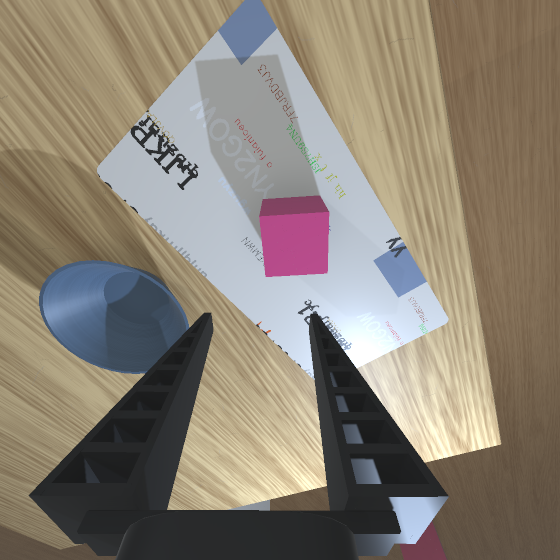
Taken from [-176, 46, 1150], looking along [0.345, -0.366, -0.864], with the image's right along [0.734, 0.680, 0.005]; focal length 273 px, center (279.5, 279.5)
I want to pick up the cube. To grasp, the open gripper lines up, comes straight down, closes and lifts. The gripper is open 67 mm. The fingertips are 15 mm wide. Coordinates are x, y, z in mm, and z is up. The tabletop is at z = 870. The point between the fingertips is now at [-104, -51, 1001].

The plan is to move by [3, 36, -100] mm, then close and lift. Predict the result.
It's held firmly, and lifts cleanly.

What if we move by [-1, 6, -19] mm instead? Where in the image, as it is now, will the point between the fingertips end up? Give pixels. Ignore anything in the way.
[266, 300]

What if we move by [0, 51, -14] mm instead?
[312, 264]

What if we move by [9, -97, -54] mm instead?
[208, 348]

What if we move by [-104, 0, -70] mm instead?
[165, 194]

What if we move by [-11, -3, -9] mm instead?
[247, 308]

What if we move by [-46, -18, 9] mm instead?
[187, 308]

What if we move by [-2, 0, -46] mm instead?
[262, 286]
